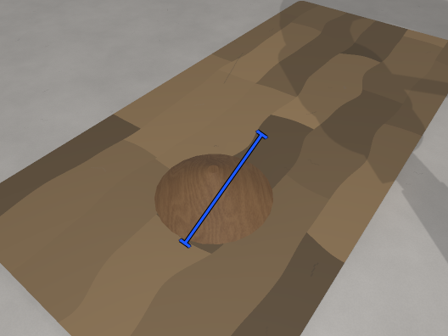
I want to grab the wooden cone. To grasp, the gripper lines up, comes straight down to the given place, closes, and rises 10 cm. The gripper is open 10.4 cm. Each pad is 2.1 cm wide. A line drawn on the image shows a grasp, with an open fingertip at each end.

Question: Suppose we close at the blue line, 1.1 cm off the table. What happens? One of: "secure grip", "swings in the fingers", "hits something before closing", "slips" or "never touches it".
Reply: slips
